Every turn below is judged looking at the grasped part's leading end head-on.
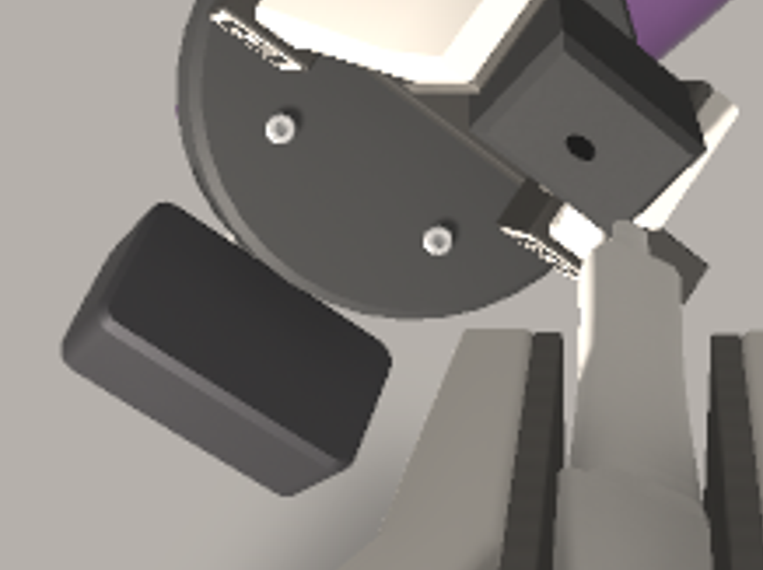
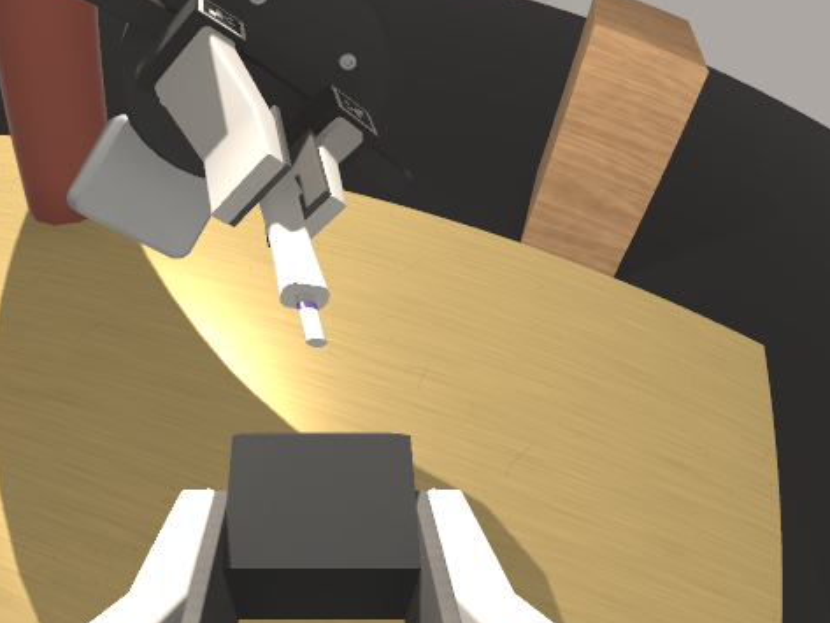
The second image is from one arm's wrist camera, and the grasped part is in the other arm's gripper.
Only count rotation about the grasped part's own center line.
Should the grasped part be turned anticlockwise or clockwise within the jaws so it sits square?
Clockwise
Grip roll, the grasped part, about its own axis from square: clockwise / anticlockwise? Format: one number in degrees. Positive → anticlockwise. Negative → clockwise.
24.4
